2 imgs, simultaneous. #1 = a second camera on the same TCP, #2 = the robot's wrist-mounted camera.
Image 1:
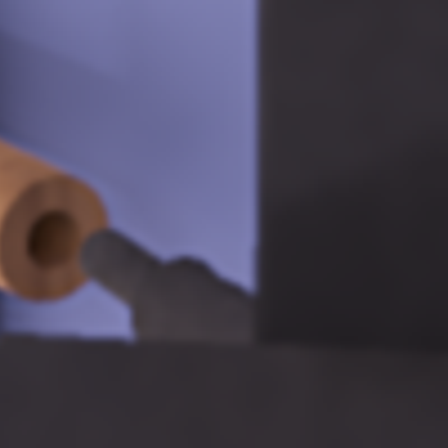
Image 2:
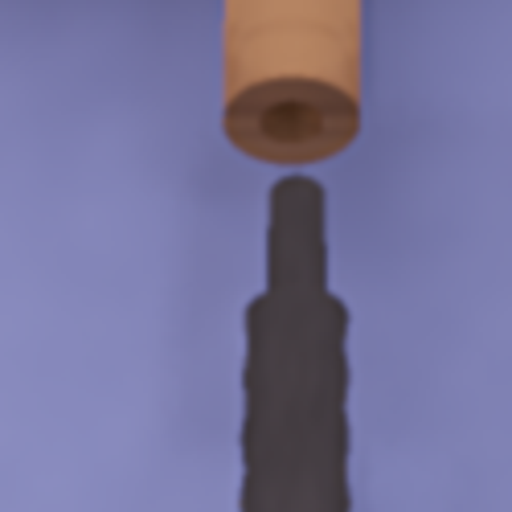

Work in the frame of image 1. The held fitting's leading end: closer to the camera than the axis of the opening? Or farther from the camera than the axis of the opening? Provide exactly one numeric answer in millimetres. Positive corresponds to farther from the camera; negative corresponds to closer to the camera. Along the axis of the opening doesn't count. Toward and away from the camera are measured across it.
0.6
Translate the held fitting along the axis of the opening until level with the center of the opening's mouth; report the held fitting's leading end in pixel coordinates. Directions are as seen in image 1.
x=62, y=232
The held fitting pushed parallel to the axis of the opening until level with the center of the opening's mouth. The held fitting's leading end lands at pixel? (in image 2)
x=297, y=130
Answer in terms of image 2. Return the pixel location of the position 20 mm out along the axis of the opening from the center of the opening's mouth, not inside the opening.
x=290, y=300
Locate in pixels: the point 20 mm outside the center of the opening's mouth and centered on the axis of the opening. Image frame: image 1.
x=168, y=302
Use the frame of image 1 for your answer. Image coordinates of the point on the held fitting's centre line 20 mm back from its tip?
x=204, y=326
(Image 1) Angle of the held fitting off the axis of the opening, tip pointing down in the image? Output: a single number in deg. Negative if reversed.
-4.3
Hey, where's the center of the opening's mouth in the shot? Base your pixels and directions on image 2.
x=291, y=123
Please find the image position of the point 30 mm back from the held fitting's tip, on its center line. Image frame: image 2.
x=295, y=454
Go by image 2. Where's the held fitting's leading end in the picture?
x=297, y=194
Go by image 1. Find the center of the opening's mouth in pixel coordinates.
x=53, y=240
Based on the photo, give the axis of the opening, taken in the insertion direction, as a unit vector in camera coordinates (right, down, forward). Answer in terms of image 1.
[-0.68, -0.39, 0.62]
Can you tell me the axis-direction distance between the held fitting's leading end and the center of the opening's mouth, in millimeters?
7.5 mm
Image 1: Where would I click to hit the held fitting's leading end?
x=103, y=254
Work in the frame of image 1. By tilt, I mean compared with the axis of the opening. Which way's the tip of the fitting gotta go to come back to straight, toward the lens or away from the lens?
Toward
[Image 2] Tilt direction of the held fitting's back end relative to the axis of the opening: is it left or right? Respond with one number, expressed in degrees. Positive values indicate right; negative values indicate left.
-0.2
